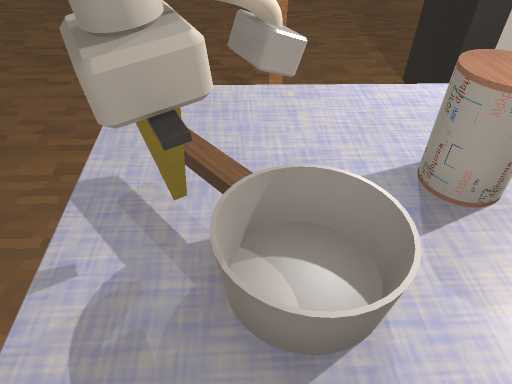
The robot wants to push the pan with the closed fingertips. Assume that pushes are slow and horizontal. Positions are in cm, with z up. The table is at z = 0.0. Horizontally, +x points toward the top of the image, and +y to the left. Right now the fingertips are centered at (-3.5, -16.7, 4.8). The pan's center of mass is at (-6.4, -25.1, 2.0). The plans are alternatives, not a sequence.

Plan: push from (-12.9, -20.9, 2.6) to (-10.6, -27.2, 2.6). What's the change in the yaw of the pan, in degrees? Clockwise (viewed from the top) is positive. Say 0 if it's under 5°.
-34

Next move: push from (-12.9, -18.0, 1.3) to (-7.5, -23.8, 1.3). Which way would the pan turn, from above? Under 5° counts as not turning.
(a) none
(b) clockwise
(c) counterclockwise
a

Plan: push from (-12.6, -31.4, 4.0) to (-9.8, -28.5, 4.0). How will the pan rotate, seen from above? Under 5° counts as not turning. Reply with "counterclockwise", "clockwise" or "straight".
straight

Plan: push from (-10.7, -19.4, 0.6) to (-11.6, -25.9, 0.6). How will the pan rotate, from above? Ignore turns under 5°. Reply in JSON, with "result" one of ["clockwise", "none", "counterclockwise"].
{"result": "counterclockwise"}

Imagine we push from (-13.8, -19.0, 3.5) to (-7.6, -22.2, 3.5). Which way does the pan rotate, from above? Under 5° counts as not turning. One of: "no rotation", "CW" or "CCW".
CW

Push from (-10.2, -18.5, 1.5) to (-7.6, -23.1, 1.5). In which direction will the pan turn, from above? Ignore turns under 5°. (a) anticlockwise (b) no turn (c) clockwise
b

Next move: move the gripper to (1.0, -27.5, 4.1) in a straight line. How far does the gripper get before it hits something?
About 2.7 cm

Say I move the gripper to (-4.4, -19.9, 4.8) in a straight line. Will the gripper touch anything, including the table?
Yes

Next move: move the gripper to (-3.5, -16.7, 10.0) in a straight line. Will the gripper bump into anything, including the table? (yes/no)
no

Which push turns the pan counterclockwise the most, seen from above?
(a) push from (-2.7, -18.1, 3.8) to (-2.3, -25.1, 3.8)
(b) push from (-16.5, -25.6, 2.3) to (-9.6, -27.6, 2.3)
(b)

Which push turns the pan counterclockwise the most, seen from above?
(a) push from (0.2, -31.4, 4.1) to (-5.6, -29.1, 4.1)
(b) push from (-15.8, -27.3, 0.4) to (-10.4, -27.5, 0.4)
(b)

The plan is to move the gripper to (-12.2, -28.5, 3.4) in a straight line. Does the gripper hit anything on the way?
Yes
